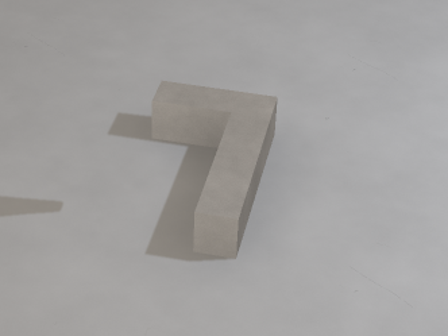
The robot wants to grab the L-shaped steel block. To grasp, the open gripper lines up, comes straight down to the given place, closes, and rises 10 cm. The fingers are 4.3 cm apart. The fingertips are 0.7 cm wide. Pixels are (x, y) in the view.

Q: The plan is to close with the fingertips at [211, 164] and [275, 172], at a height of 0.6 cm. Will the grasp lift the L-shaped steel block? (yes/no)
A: yes
